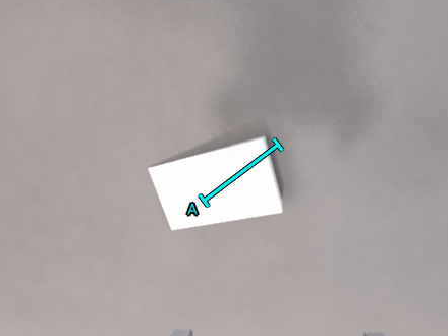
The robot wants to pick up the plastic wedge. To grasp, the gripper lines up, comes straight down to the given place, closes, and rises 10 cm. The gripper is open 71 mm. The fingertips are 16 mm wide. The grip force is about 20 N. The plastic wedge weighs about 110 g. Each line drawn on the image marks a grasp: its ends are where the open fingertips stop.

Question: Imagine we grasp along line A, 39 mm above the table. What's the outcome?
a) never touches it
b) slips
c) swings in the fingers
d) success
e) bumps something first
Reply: a
